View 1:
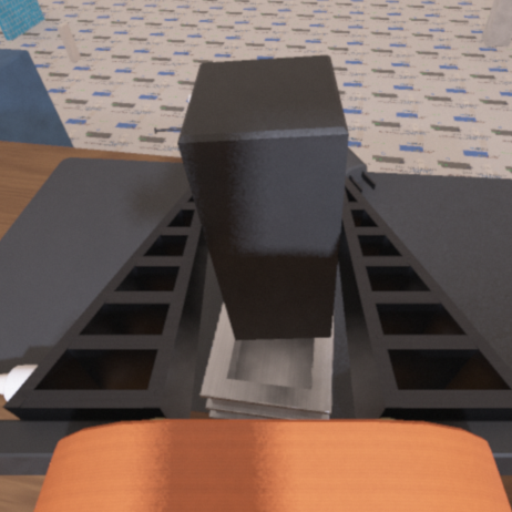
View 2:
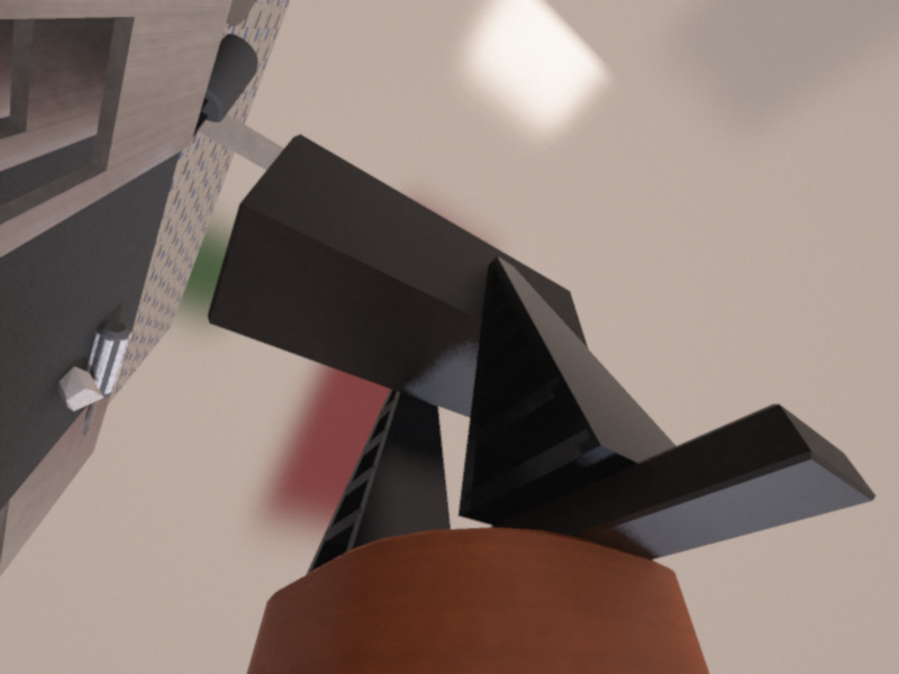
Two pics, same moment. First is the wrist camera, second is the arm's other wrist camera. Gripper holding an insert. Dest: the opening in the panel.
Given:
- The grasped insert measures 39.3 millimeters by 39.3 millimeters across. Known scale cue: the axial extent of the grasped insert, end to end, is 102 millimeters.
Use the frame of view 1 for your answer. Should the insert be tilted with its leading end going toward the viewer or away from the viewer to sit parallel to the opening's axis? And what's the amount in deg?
0°

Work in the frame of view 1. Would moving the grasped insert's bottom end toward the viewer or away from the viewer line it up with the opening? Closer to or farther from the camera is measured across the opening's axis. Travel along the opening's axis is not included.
toward

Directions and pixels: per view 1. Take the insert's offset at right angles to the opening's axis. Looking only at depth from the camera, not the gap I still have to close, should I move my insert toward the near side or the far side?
Toward the near side.

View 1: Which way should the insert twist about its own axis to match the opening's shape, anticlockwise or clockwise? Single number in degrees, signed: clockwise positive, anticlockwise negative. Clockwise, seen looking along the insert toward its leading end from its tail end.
+8

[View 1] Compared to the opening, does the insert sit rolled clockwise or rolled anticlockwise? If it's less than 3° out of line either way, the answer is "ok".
anticlockwise

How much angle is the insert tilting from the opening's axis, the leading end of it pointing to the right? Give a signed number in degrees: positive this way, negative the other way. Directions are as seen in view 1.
+2

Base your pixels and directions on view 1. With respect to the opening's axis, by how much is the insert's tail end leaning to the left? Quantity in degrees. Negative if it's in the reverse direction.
+2

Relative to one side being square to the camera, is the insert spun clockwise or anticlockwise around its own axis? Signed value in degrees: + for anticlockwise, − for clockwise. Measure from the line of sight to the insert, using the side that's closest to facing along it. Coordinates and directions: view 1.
-4
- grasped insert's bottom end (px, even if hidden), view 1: (282, 298)
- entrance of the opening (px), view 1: (274, 342)
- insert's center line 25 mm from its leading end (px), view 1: (279, 264)
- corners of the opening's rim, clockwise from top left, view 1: (242, 303), (316, 311), (311, 389), (226, 378)
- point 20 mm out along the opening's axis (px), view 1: (273, 323)
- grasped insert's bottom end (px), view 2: (251, 224)
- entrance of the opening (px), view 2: (62, 118)
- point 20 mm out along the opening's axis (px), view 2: (167, 172)
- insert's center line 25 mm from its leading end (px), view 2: (341, 266)
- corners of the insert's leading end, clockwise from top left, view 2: (293, 136), (258, 237), (207, 315), (239, 203)
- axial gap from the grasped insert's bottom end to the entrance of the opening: 39.1 mm
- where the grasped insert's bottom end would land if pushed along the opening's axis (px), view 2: (69, 132)
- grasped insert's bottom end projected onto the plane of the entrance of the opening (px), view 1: (282, 338)
